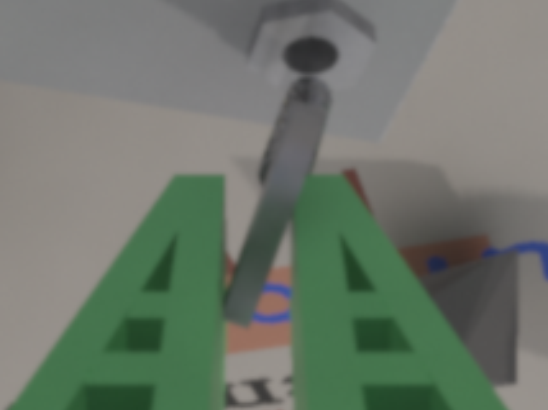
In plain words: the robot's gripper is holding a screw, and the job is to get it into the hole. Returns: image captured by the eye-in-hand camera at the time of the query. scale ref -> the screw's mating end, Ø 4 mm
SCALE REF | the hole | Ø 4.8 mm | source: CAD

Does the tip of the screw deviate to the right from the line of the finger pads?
yes
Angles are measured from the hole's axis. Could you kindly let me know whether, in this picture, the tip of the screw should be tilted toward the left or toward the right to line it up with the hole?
The tip should be tilted toward the left.
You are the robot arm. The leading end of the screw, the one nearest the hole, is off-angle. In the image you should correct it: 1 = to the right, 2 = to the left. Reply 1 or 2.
2
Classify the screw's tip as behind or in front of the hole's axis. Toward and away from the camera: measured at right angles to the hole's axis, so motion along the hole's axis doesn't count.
behind
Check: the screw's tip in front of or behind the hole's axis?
behind
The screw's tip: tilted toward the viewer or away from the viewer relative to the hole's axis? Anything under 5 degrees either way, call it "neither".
away
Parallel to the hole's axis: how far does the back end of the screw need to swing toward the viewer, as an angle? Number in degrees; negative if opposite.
-25.5
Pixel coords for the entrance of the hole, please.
(310, 55)
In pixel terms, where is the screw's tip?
(309, 96)
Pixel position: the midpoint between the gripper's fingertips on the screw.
(258, 245)
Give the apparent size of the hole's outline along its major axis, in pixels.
57
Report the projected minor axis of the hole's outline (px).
38
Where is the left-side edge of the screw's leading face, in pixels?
(286, 95)
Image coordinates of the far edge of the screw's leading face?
(308, 117)
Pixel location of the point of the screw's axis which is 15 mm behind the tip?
(282, 179)
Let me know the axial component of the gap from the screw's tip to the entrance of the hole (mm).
2.5
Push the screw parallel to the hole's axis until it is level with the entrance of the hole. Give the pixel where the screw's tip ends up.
(309, 74)
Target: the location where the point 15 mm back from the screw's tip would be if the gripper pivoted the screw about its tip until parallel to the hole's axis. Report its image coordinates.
(314, 244)
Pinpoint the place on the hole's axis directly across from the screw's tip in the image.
(311, 78)
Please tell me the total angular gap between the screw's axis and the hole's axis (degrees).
26.8
